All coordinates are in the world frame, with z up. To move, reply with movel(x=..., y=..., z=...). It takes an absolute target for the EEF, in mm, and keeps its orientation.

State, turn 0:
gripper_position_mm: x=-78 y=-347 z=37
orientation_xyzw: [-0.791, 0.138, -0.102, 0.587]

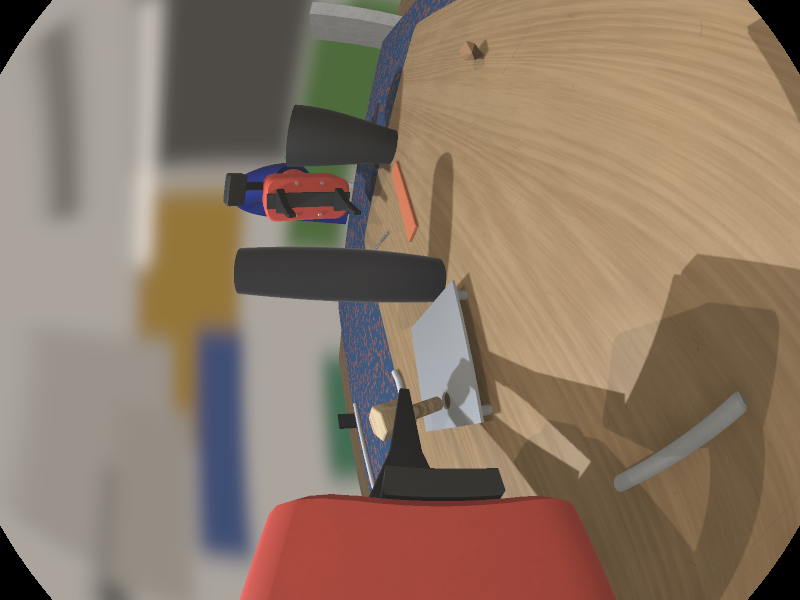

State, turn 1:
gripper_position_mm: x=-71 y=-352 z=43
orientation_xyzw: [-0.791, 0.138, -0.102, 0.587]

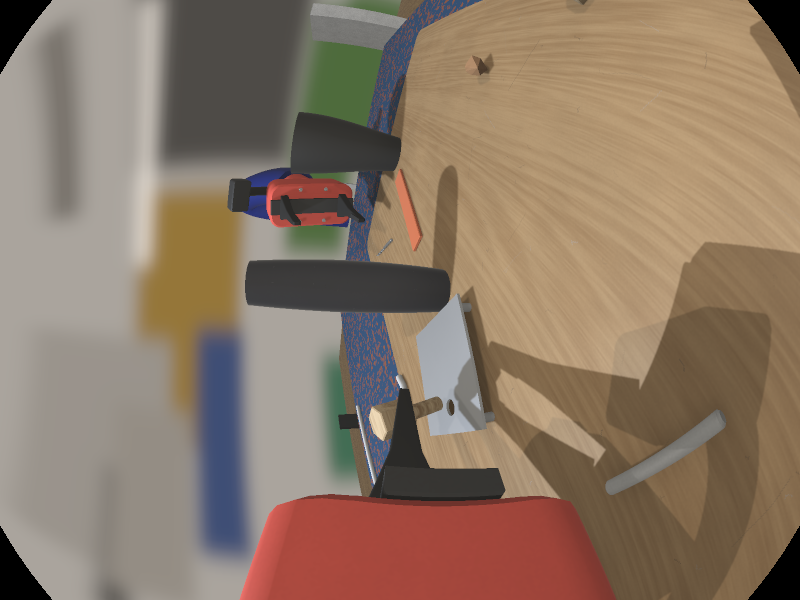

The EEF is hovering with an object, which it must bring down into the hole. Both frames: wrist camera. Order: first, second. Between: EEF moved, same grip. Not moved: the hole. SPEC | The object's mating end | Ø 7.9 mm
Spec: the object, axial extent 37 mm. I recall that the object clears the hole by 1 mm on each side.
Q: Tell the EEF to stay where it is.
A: movel(x=-71, y=-352, z=43)
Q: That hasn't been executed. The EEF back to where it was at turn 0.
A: movel(x=-78, y=-347, z=37)
